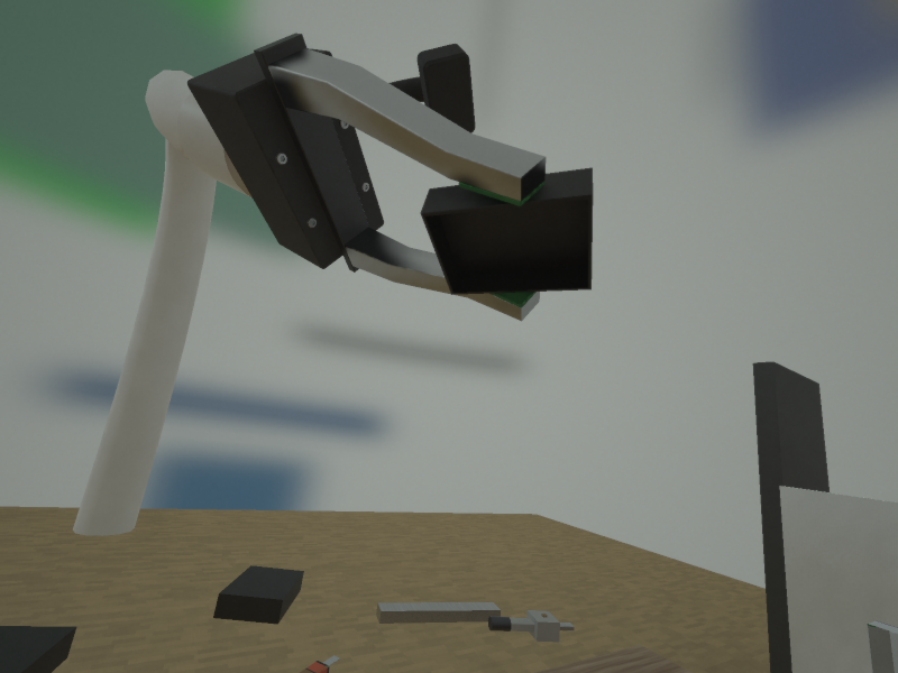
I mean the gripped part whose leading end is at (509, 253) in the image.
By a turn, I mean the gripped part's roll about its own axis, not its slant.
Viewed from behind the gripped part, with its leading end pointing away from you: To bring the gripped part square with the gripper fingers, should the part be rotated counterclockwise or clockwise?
Counterclockwise
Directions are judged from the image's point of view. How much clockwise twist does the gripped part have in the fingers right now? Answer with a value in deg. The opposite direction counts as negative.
-7
